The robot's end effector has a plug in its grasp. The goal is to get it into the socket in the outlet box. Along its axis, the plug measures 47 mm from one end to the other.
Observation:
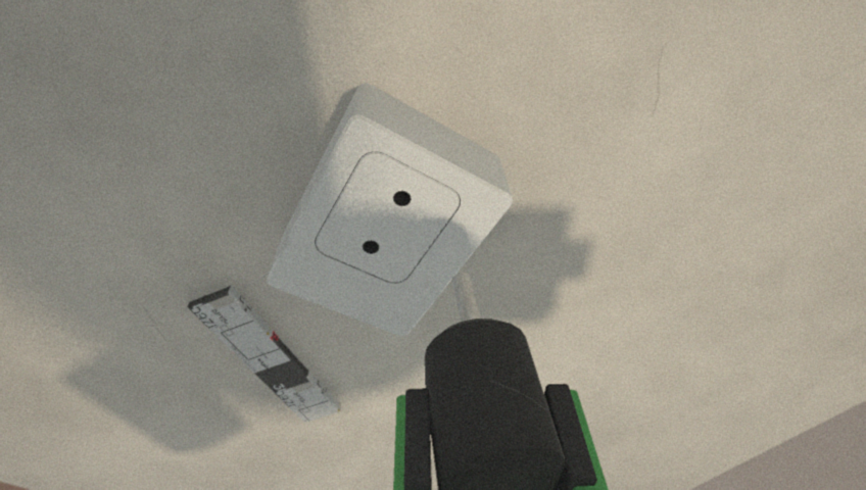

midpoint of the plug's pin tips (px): (459, 303)
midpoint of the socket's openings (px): (385, 223)
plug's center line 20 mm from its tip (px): (474, 373)
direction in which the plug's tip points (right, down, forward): [-0.13, -0.69, 0.72]
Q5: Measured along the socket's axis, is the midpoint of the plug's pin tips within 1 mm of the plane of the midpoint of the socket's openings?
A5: no
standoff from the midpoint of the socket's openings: 26.5 mm
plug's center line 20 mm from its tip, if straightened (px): (466, 366)
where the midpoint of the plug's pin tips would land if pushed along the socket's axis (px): (453, 241)
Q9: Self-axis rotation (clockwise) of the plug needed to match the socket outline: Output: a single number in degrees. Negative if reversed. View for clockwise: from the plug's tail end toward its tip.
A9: 32
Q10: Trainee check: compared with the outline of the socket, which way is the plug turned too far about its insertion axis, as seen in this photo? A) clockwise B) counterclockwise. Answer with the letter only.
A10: B
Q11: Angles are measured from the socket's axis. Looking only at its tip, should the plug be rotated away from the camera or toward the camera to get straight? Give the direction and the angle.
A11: Away from the camera, 8°
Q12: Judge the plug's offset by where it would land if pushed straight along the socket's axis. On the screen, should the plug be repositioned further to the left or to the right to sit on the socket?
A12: It should be repositioned further to the left.
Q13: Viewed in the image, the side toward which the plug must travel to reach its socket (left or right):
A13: Left
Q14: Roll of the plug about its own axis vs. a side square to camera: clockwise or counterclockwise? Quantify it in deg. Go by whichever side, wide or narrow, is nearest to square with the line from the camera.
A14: 10° clockwise
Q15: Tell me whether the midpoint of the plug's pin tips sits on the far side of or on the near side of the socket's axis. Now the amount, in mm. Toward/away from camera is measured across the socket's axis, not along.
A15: 6.4 mm to the far side
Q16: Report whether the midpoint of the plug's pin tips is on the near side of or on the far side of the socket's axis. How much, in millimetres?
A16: 6.4 mm to the far side
